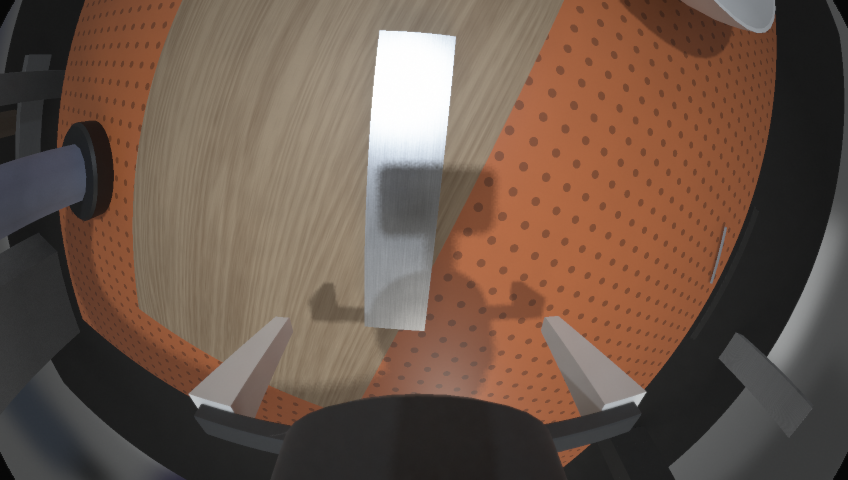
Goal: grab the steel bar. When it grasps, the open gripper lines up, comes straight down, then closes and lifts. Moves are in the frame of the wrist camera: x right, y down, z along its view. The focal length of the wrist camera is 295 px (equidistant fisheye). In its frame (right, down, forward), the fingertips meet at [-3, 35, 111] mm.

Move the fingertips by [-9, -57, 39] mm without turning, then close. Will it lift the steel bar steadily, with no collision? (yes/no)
yes

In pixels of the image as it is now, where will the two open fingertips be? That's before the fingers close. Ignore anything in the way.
[305, 198] and [500, 197]

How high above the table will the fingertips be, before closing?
10 mm
